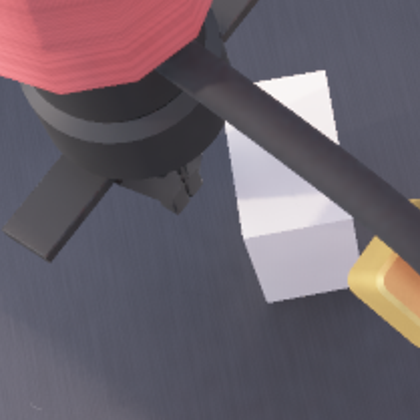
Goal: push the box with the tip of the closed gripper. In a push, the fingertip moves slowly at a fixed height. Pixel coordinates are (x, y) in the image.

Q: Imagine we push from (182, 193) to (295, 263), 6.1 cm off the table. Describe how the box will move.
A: It slides, and turns counterclockwise by about 30° (seen from above).
